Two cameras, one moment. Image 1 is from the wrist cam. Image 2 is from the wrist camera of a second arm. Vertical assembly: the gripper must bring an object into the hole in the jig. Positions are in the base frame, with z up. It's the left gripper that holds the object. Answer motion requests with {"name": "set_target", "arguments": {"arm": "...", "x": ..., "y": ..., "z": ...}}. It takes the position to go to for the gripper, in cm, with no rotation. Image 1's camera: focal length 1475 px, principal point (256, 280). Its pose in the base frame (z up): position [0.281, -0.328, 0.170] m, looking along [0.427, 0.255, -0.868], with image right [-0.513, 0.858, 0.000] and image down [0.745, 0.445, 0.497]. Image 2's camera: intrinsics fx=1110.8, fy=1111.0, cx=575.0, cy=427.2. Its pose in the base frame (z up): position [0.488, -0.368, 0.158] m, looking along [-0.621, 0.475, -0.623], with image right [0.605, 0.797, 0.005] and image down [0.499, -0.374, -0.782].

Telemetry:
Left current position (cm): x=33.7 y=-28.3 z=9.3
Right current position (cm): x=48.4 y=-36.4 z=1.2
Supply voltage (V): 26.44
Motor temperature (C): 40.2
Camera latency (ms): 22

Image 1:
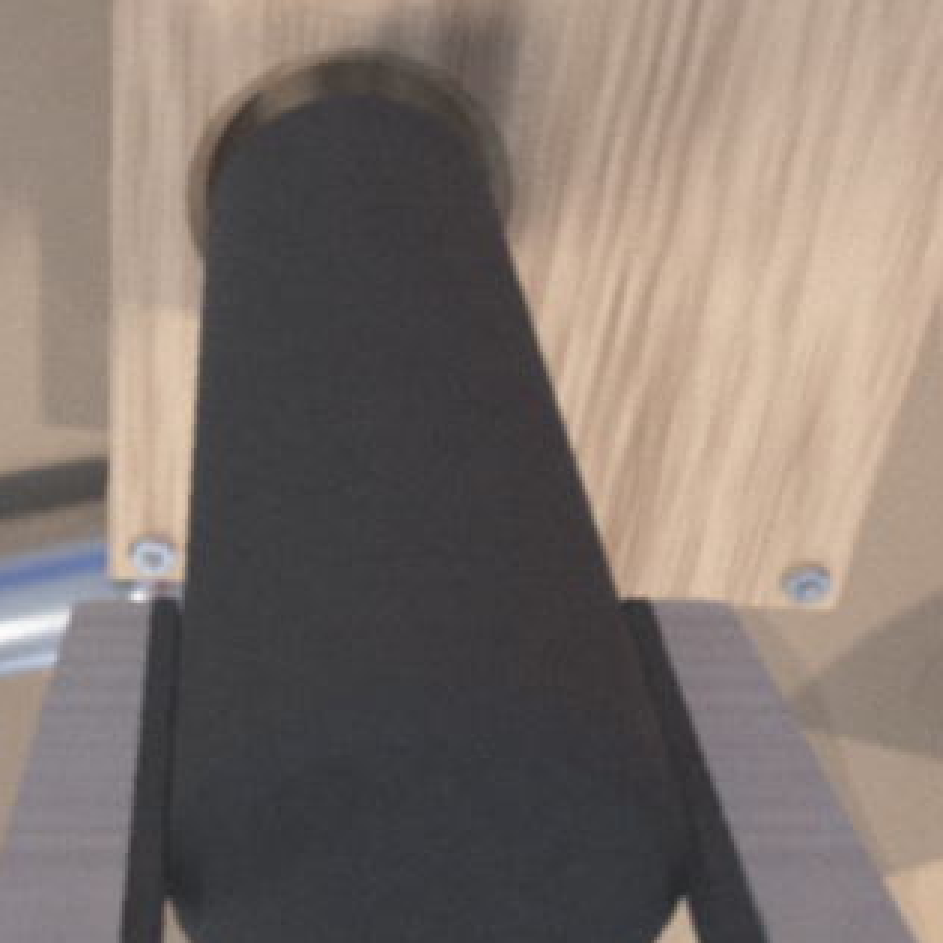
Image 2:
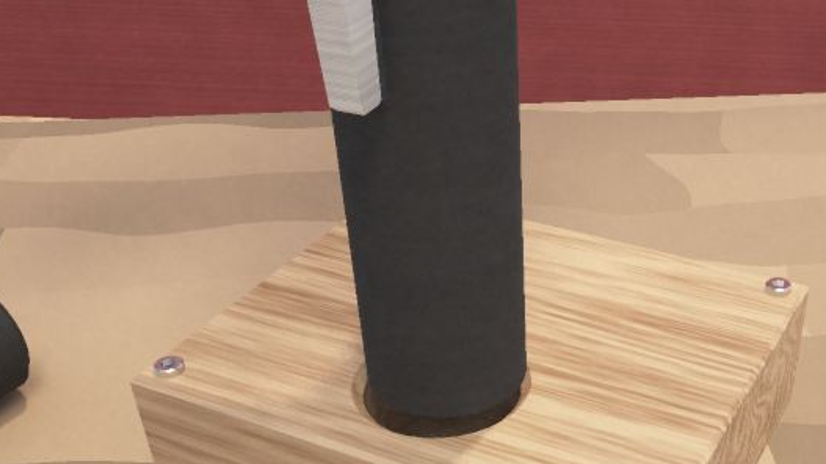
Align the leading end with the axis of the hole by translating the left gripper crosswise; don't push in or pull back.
{"name": "set_target", "arguments": {"arm": "left", "x": 33.6, "y": -28.4, "z": 9.3}}
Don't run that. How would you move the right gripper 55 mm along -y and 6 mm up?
{"name": "set_target", "arguments": {"arm": "right", "x": 48.4, "y": -41.9, "z": 1.8}}
